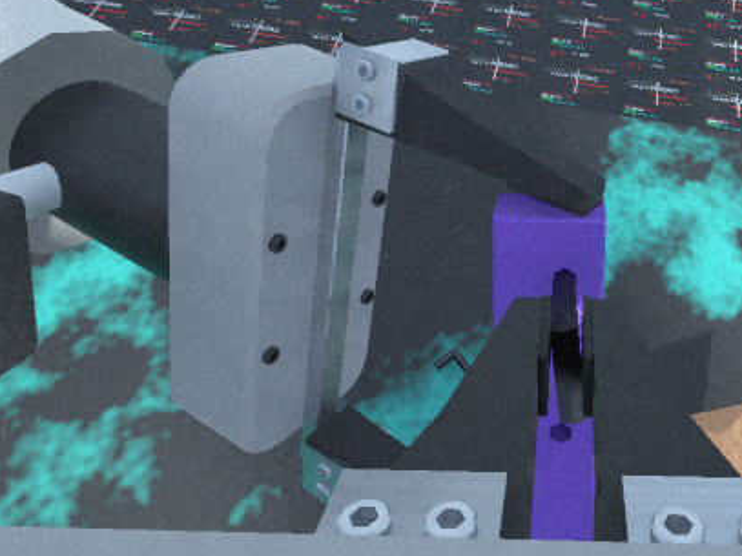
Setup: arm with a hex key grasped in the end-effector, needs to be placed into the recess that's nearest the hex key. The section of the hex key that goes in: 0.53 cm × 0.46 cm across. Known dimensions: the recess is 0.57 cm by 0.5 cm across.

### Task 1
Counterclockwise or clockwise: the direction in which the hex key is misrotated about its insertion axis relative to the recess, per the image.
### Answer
counterclockwise
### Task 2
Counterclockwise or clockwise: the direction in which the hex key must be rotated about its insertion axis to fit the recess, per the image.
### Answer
clockwise
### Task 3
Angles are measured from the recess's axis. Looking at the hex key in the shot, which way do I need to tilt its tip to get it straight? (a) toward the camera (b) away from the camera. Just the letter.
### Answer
a
